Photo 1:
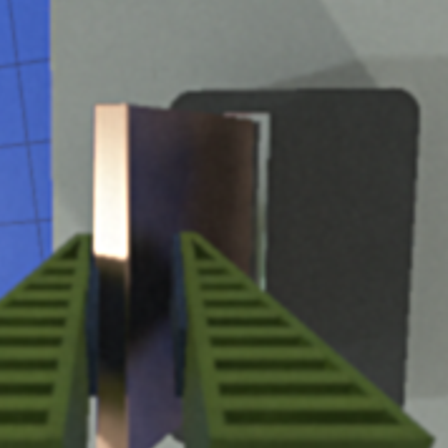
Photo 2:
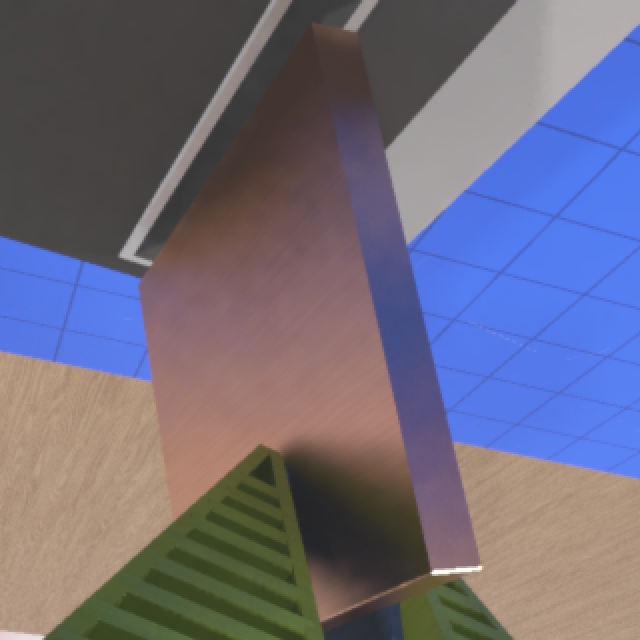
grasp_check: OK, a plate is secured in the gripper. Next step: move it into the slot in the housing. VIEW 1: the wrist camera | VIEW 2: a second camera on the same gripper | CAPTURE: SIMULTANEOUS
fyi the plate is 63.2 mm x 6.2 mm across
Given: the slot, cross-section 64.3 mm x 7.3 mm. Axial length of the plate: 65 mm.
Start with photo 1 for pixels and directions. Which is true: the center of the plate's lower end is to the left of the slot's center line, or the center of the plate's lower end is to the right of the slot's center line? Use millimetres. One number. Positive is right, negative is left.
-0.7

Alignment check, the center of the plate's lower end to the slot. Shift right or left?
right

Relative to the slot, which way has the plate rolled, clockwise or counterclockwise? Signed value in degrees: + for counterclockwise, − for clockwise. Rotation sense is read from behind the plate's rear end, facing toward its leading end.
0

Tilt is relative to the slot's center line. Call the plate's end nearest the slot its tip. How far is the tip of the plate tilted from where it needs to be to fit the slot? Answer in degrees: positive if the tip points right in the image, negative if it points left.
+14°

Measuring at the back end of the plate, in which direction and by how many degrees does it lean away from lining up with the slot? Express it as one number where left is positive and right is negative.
+14°

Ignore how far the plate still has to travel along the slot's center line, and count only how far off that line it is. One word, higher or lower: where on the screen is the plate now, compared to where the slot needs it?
higher

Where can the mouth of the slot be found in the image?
[242, 247]

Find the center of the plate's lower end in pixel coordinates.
[238, 245]

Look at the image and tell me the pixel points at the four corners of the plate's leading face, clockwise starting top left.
[229, 118], [253, 118], [247, 367], [224, 364]

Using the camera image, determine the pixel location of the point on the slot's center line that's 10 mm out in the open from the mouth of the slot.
[239, 253]

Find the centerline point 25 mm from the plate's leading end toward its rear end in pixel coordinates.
[200, 258]

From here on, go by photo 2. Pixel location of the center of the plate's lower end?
[228, 179]

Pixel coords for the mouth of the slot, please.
[228, 149]

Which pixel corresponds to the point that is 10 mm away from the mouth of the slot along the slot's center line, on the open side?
[223, 206]

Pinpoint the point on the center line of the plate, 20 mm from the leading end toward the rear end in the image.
[251, 305]

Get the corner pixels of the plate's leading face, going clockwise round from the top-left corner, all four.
[311, 20], [356, 30], [172, 286], [137, 284]

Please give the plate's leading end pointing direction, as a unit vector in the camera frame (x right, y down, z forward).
[-0.18, -0.95, 0.27]

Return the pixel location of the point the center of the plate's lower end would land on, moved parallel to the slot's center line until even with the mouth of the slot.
[230, 155]

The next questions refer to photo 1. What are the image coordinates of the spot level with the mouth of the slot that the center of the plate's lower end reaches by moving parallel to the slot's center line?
[239, 242]
